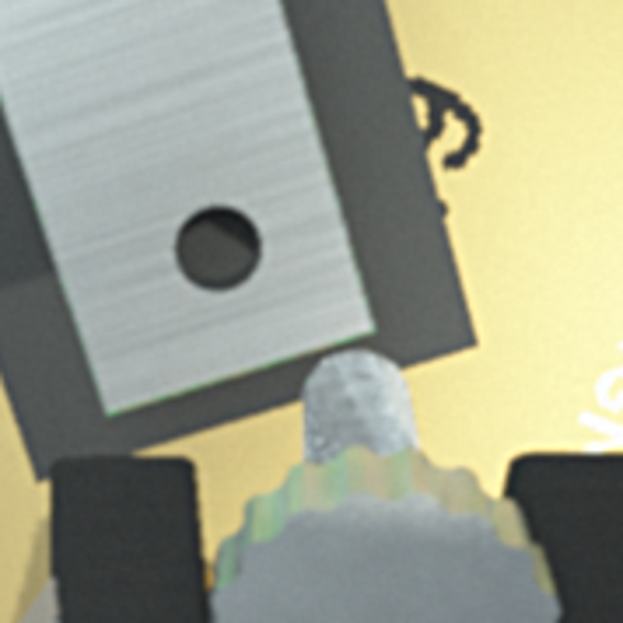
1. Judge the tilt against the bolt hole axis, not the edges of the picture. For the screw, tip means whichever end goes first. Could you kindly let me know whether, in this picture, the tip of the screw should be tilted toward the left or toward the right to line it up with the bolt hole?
The tip should be tilted toward the left.
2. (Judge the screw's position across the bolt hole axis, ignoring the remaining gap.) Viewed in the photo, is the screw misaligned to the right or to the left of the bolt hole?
Right
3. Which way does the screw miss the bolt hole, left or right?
right
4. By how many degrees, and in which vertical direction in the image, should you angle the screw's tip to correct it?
2.9° down
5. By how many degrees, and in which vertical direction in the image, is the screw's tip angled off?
2.9° up
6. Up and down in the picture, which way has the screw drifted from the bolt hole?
Up
